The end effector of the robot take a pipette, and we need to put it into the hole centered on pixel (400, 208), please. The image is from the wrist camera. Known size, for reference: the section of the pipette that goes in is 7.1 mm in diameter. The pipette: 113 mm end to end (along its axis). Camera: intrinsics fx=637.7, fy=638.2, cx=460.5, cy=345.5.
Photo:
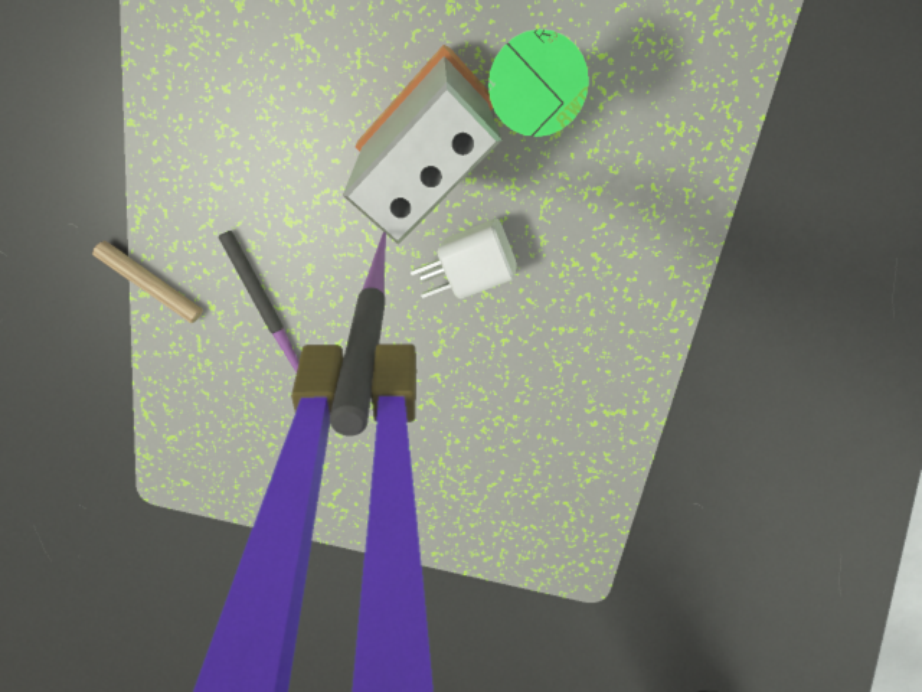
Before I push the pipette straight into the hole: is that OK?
Not yet. Move the pipette 4.3 mm to the right and 9.8 mm nearer to the camera. Then push it straight in.
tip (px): (384, 233)
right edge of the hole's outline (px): (411, 210)
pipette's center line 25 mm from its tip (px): (379, 261)
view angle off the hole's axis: 19°
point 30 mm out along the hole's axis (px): (396, 238)
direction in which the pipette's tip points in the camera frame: [-0.04, -0.51, 0.86]
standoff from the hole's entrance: 2.9 mm
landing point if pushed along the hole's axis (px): (384, 231)
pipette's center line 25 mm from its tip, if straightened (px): (379, 261)
